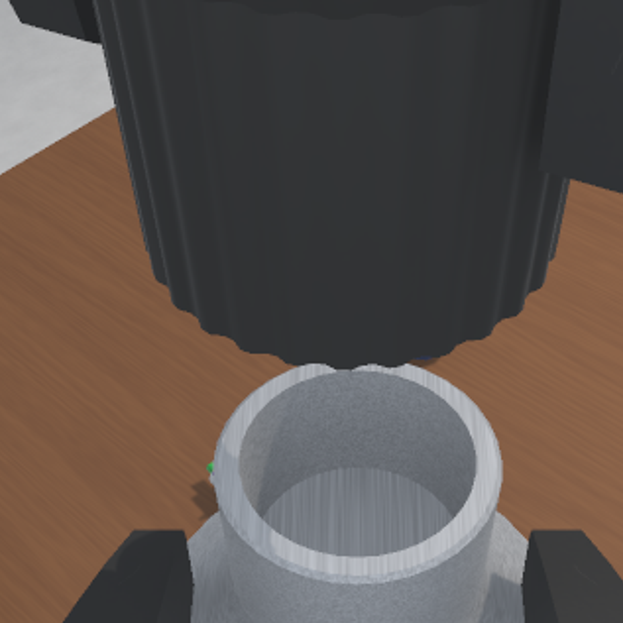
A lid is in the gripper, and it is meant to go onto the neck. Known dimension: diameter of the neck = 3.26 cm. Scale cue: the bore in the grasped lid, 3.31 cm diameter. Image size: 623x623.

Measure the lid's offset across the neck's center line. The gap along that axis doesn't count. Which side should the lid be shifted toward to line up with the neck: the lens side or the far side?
the lens side

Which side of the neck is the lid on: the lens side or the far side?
the far side
